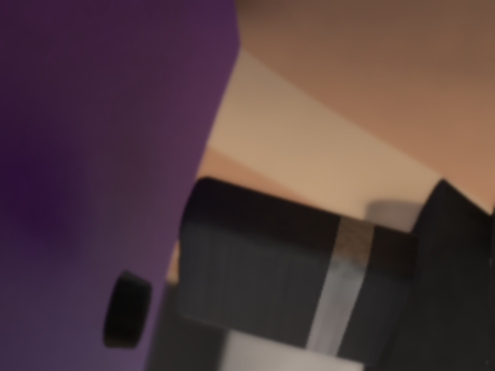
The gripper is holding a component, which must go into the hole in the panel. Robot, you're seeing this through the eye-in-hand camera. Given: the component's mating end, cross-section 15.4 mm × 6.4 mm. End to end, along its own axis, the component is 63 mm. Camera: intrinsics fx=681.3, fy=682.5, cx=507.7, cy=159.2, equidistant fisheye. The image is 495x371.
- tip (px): [187, 247]
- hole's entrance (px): [129, 312]
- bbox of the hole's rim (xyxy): [105, 275, 150, 344]
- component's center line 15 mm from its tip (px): [347, 292]
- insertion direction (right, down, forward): [-0.94, -0.26, -0.21]

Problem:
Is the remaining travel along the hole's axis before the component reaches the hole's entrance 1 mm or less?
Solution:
no
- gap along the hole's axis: 6.6 mm
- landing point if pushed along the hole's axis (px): [121, 227]

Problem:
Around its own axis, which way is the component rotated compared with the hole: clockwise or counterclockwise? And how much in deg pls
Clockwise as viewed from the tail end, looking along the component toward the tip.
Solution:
32° clockwise

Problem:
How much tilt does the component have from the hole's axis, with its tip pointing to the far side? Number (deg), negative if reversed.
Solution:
-2

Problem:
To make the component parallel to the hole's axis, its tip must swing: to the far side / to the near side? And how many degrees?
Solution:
2° to the far side

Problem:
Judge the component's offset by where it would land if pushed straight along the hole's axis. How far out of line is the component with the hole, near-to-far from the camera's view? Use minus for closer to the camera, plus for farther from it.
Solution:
-10.8 mm

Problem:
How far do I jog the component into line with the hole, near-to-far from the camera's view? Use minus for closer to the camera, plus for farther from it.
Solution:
+10.8 mm

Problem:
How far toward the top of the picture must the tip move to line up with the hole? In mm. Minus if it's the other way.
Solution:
-7.6

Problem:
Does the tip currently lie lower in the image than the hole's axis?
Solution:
no
